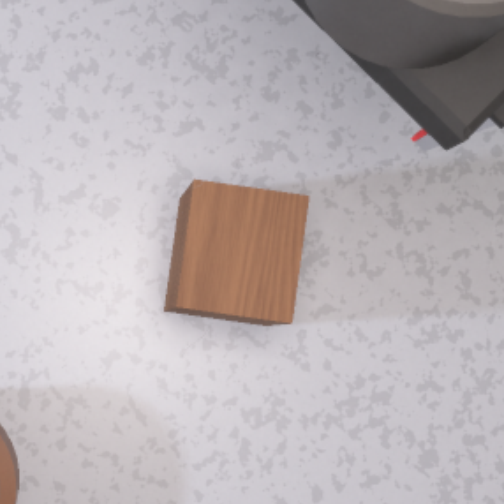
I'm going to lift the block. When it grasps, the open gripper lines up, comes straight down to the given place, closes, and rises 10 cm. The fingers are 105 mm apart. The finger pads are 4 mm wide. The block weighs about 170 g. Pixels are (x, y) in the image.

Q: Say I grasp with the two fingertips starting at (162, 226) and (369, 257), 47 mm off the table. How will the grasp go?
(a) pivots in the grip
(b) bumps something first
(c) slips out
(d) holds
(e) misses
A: d
